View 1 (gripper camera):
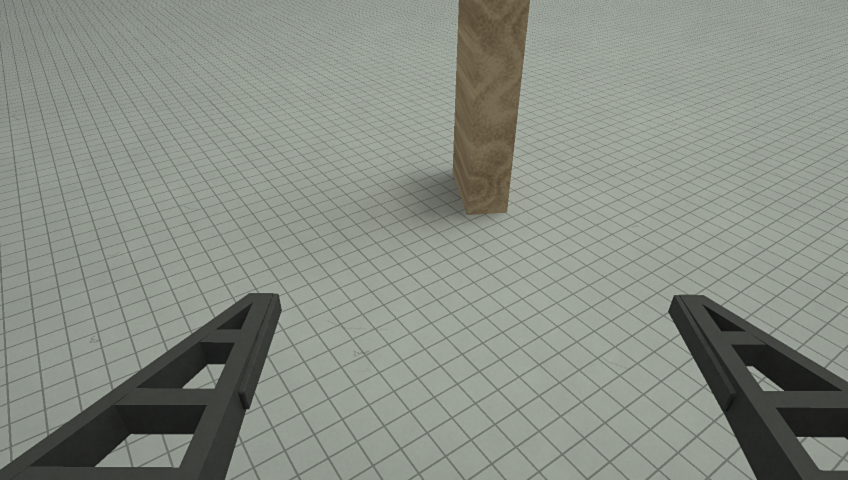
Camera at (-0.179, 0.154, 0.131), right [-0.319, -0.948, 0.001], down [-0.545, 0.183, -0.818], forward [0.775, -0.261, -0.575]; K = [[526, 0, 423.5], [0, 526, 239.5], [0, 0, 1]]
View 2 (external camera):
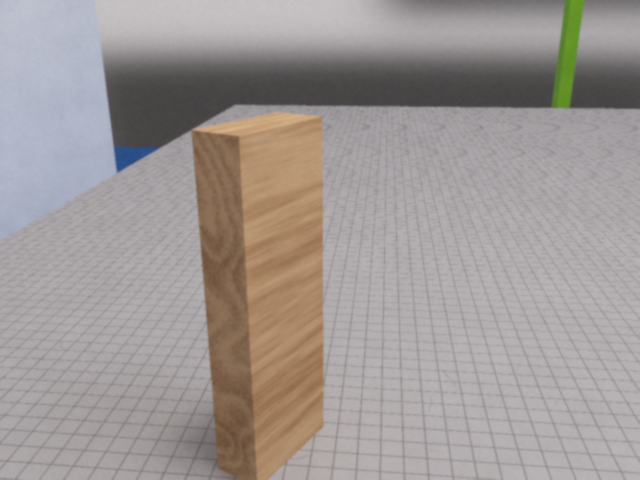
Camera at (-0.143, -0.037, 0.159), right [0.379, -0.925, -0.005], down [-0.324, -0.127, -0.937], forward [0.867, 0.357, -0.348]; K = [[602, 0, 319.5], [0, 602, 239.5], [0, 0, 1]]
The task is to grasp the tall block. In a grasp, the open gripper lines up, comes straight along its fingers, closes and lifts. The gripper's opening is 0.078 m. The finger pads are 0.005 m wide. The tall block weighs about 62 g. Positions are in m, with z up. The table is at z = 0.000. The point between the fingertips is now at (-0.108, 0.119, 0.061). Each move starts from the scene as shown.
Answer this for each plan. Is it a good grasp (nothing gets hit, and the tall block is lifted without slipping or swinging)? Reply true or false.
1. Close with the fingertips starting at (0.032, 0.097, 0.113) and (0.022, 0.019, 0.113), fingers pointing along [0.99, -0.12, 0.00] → true
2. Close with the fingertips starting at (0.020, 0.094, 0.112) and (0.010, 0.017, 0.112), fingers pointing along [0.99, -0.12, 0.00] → true
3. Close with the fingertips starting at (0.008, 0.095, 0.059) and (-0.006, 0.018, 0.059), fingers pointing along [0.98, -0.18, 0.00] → false
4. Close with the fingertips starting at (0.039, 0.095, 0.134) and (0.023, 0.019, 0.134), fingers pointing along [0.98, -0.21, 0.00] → false
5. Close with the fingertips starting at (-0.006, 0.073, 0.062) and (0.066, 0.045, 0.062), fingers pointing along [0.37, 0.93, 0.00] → true
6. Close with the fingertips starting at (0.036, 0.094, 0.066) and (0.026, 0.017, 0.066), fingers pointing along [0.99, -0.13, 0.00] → true
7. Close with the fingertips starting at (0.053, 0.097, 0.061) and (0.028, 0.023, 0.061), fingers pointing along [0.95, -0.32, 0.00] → true
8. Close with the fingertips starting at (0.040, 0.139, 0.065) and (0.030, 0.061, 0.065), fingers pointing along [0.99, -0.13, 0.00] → false
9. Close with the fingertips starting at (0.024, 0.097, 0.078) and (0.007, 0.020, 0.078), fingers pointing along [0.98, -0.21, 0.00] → true
